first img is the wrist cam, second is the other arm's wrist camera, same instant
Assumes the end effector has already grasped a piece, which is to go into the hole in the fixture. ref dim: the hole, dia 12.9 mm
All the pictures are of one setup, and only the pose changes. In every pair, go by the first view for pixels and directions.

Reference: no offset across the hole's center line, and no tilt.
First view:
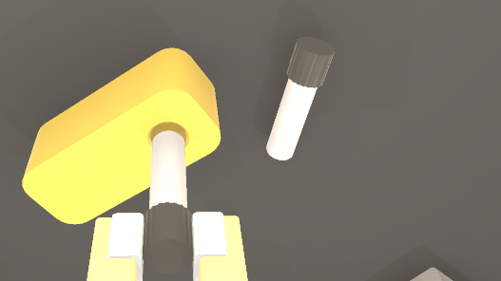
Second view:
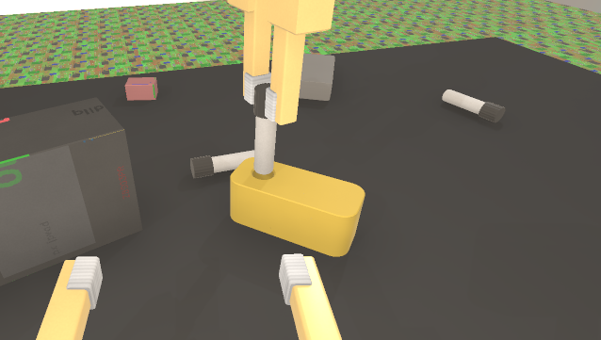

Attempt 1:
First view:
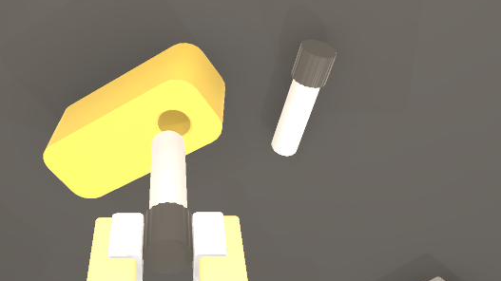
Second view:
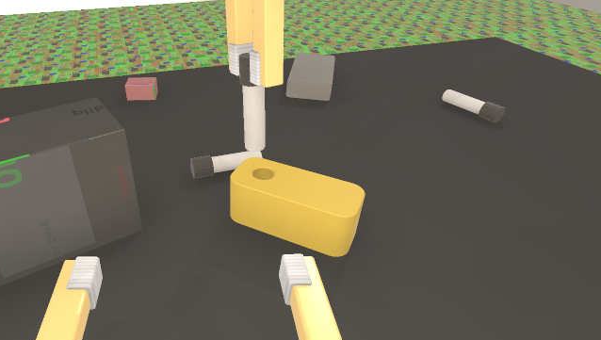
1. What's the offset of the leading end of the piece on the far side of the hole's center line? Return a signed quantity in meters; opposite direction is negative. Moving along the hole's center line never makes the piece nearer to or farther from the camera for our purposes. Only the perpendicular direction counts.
-0.0062
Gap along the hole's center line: 0.0191 m
